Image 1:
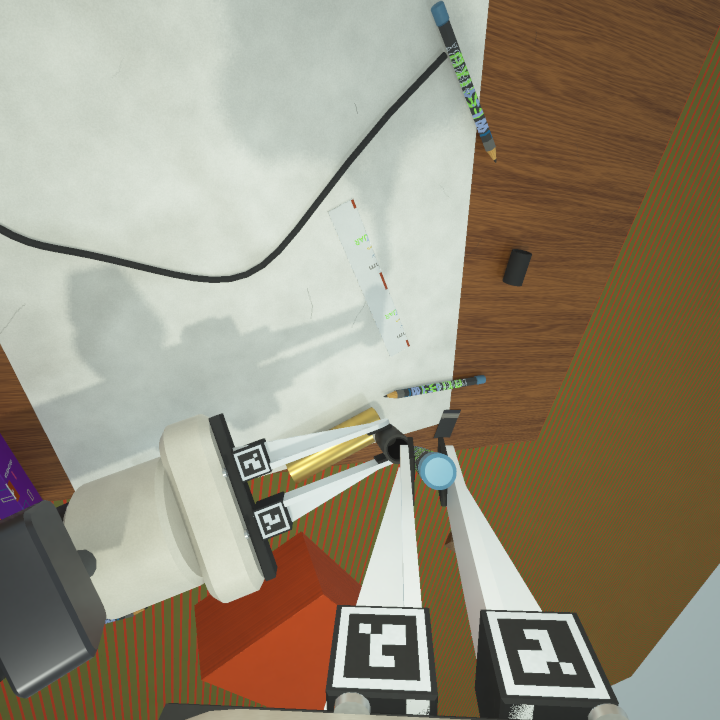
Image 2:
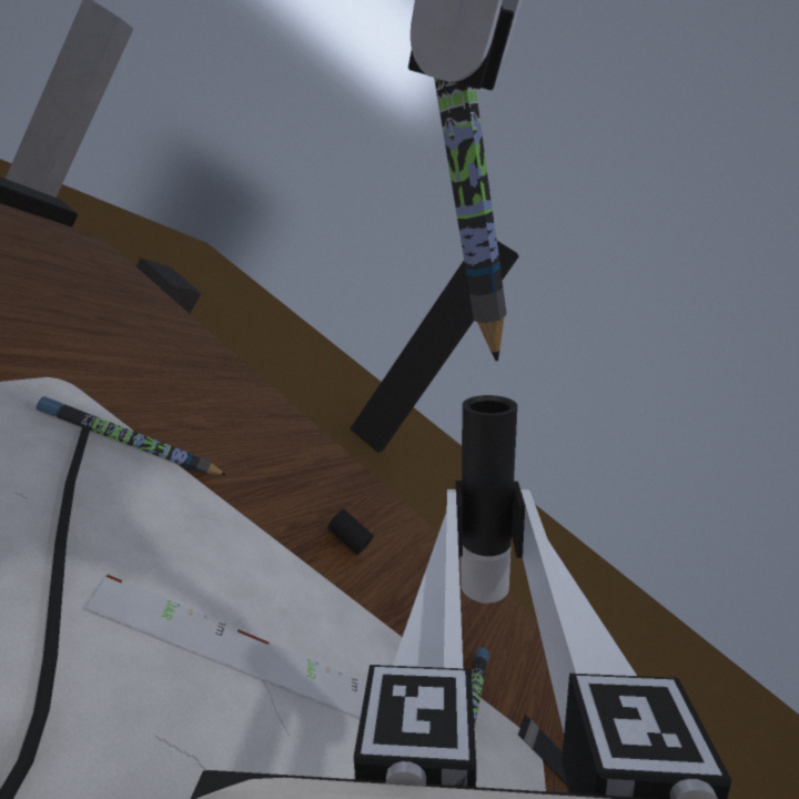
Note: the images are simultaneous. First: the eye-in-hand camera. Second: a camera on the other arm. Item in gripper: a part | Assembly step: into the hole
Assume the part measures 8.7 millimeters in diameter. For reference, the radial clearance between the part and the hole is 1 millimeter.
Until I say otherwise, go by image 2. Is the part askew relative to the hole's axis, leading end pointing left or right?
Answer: right
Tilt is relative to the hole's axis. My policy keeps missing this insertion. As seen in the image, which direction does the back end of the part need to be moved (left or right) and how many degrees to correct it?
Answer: Right, 10 degrees
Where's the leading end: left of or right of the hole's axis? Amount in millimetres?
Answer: 1.6 mm right
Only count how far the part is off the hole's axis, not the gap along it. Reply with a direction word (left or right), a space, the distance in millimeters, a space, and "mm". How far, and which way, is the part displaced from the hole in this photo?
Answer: right 1.6 mm
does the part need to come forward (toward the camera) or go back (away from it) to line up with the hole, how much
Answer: forward, 5.7 mm
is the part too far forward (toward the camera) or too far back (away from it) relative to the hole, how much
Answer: too far back, 5.7 mm
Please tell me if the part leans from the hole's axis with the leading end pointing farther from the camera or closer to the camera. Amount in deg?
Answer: 5° farther
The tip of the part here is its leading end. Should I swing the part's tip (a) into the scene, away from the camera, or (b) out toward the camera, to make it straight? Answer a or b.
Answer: b
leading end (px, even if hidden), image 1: x=414, y=453
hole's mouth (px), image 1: x=398, y=449
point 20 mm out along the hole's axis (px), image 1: x=405, y=456
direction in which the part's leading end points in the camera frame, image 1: [0.06, 0.16, 0.98]
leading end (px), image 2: x=496, y=360
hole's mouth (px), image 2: x=489, y=404
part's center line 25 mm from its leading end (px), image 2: x=483, y=270
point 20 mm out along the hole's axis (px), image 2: x=491, y=332
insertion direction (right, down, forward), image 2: [0.04, 0.93, 0.35]
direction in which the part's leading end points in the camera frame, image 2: [0.22, 0.89, 0.40]
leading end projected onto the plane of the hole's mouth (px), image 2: x=495, y=397
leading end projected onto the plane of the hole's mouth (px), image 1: x=410, y=449
